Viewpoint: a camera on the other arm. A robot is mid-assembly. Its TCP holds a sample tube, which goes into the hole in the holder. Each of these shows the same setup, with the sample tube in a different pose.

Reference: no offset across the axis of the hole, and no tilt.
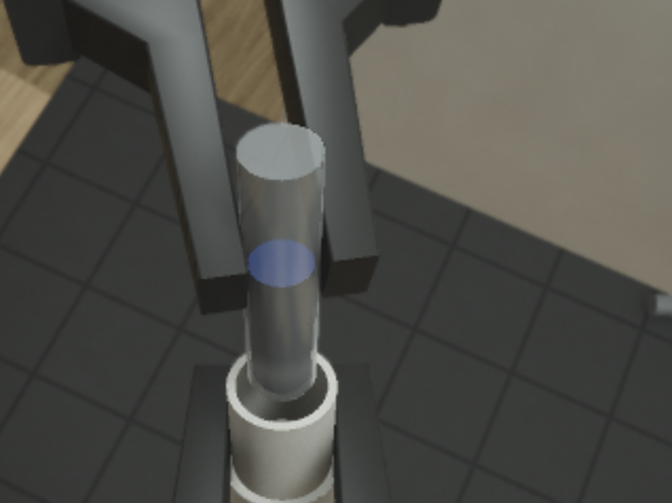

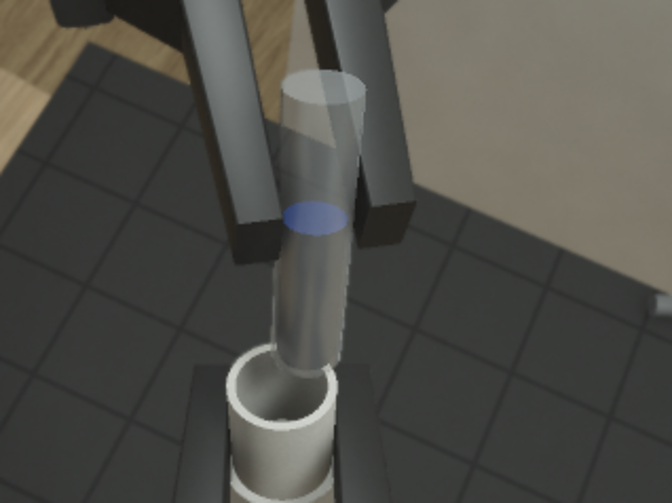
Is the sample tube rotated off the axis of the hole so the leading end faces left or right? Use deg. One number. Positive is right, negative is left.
-2.0
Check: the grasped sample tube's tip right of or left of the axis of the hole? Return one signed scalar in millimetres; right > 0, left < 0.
3.3
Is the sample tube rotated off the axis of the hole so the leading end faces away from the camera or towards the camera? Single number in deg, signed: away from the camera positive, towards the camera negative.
-11.8
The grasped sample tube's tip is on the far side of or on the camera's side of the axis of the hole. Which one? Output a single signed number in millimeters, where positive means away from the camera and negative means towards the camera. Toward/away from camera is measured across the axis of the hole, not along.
1.5
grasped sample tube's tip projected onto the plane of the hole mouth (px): (304, 376)
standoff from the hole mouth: 4.2 mm

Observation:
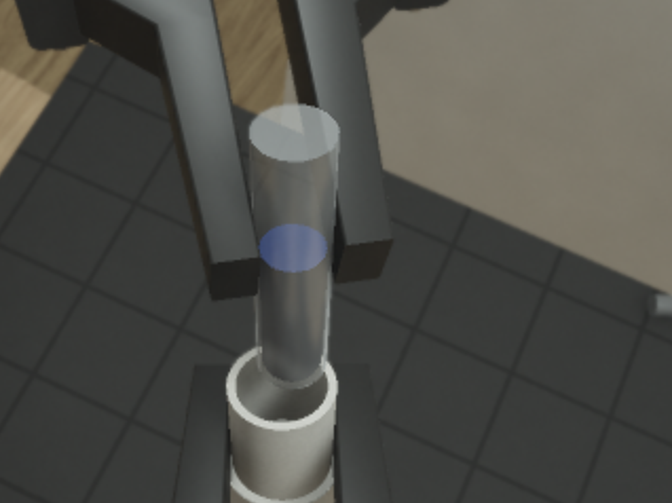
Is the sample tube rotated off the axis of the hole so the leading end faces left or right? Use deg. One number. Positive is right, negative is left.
-0.1
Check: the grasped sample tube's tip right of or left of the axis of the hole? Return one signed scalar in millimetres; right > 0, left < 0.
1.4
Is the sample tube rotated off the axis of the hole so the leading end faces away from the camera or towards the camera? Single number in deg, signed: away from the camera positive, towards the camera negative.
0.3
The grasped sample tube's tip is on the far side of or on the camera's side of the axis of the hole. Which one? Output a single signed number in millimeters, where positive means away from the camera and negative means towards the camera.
0.2
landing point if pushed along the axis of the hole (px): (291, 383)
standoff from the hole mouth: 4.3 mm

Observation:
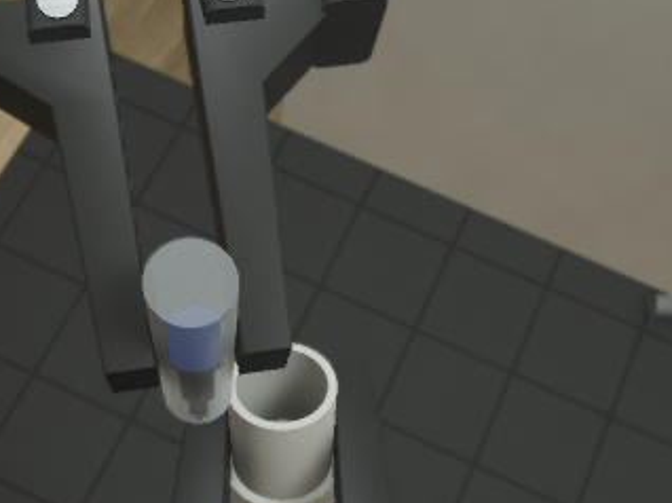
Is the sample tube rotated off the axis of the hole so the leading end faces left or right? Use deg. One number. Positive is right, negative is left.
-2.4
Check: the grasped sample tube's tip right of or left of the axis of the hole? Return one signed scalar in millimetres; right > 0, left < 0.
-11.8
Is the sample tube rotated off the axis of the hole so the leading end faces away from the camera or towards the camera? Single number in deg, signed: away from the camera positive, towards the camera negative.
21.6
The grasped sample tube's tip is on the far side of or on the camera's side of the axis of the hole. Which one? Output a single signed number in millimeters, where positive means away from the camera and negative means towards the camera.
-1.9
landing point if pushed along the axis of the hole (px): (199, 400)
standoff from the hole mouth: 2.0 mm

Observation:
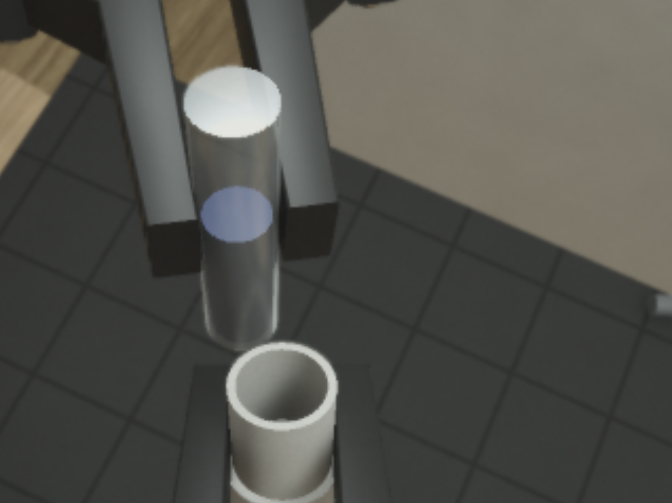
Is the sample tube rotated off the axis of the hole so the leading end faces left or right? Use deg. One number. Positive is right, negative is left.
-0.7
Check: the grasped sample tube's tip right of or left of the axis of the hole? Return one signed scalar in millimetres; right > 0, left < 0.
-5.3
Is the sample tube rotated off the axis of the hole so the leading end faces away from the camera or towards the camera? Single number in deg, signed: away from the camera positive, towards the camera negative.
8.0
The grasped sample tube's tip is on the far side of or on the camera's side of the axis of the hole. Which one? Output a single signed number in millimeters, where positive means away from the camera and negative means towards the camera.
1.8
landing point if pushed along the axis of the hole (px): (244, 375)
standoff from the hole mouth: 11.3 mm

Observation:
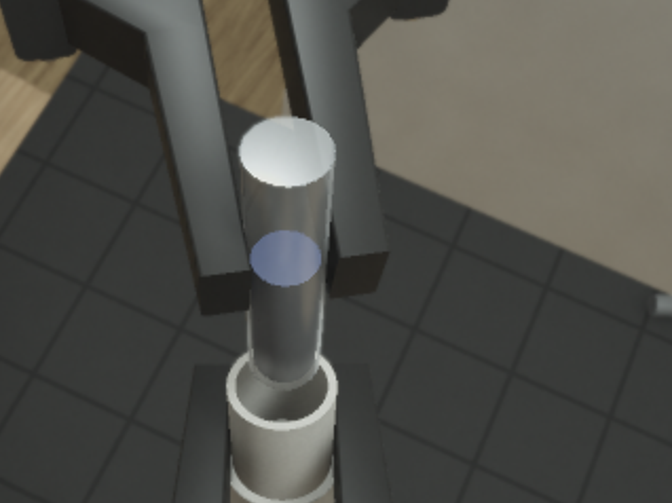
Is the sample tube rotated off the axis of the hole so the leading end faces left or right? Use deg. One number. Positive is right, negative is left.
-0.6
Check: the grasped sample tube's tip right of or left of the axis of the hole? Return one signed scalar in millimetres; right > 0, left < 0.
0.3
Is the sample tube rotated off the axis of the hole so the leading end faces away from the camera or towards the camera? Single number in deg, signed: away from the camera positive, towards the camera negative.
6.5
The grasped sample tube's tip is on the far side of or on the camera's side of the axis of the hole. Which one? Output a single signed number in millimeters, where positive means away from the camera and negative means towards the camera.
-1.5
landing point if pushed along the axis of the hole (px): (283, 393)
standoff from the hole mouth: 6.8 mm

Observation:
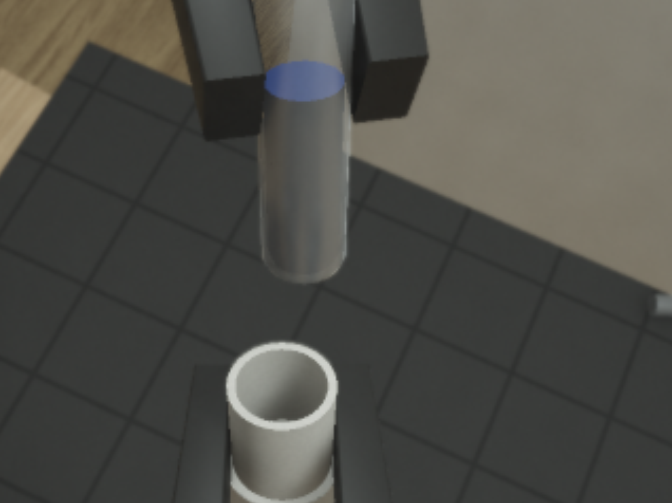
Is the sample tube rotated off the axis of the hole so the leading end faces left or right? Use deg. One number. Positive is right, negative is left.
0.8
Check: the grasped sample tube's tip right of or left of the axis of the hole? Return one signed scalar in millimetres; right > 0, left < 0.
2.7
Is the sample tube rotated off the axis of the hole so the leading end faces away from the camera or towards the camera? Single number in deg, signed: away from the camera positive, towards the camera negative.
-6.6
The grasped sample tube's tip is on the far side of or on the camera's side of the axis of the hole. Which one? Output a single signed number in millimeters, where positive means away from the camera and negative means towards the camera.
-3.7
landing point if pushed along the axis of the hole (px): (300, 406)
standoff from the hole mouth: 28.4 mm

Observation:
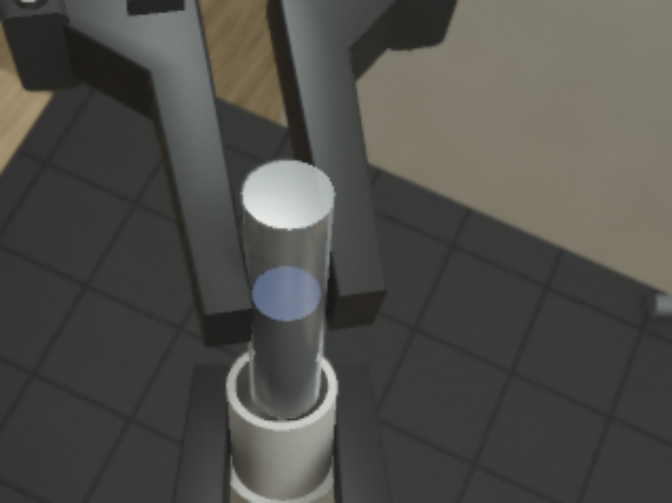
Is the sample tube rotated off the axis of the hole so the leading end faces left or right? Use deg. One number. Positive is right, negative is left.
-0.6
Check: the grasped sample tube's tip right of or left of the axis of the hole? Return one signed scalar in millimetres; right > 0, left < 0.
0.4
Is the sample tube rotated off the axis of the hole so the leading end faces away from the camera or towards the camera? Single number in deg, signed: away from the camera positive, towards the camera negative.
5.8
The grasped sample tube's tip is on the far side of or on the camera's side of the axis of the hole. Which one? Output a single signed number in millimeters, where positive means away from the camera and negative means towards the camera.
-2.5
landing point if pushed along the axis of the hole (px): (284, 398)
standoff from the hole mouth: 1.6 mm
